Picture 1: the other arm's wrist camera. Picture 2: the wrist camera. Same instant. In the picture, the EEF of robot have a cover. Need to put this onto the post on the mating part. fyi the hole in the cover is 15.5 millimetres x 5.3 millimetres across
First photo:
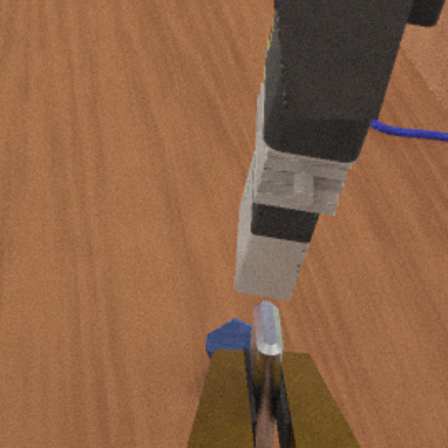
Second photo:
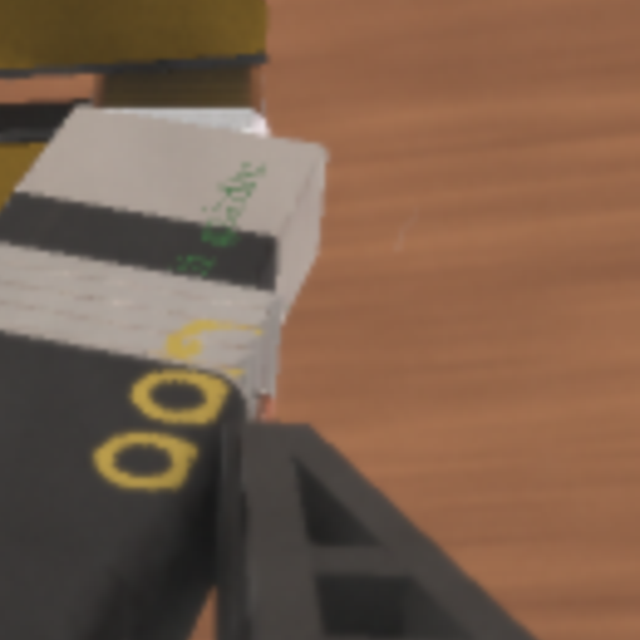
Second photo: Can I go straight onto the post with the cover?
Not yet. Tilt the cover's tail end 17° right and 6° closer to the camera, pivoting on its leading end. Roll it 3° counterclockwise, as seen from its tail end. Shift the cover 1.5 mm left and 1.8 mm farther from the camera. Then push it straight on.
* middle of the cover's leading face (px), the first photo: (263, 251)
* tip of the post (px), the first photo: (268, 322)
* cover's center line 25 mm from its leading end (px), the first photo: (295, 145)
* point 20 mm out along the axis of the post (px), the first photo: (278, 223)
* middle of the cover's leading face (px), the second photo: (197, 180)
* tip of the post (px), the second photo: (177, 139)
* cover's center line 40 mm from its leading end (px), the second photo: (18, 473)
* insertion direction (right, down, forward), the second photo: [0.03, -0.55, 0.83]
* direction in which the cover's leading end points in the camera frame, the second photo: [0.31, -0.61, 0.73]
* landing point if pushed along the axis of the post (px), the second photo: (195, 118)
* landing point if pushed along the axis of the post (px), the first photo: (257, 316)
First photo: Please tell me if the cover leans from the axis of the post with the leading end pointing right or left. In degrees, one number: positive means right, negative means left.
-8
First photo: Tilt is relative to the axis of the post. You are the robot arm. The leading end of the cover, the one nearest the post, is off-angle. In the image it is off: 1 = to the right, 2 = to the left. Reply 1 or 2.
2
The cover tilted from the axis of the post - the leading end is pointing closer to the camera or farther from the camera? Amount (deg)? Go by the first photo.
farther, 16°
